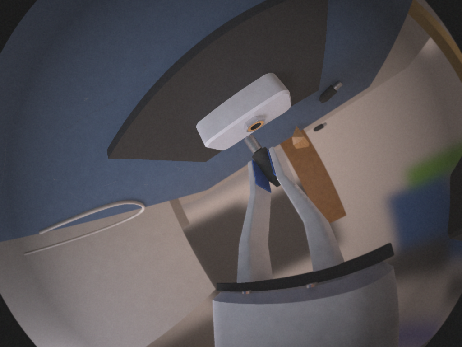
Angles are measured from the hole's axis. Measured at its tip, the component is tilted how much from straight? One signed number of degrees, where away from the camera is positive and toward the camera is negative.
-5°
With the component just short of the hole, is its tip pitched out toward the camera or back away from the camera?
Out toward the camera
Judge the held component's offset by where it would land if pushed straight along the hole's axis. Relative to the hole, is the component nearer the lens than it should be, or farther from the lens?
Farther
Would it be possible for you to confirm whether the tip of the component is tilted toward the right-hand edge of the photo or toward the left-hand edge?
It is tilted toward the left-hand edge.
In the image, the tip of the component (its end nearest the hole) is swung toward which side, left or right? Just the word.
left
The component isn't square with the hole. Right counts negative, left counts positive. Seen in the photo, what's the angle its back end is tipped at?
-7°
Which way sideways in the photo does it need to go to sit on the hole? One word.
right
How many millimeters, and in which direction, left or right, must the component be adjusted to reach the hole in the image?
9.2 mm, right
